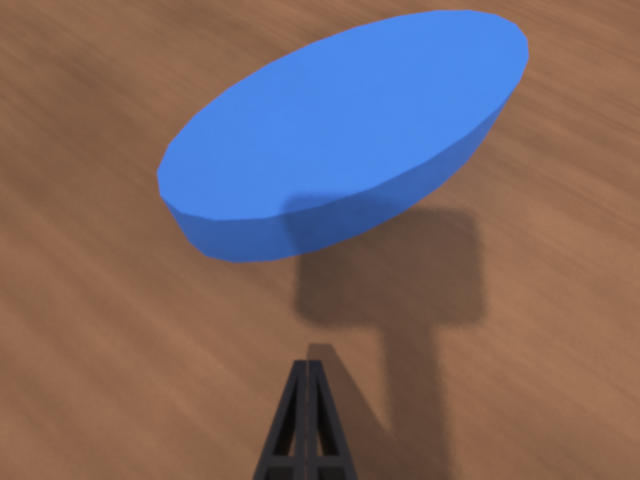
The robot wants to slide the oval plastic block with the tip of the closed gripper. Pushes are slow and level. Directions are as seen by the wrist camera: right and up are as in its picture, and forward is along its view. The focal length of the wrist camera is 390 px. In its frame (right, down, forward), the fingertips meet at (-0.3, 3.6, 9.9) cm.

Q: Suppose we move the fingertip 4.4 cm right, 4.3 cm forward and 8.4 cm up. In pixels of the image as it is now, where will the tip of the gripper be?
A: (431, 107)

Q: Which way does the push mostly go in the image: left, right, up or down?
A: up

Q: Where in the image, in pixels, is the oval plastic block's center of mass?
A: (358, 128)

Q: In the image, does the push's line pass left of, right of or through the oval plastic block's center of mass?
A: Right of it

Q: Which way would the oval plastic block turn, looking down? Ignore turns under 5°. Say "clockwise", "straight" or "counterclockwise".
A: counterclockwise
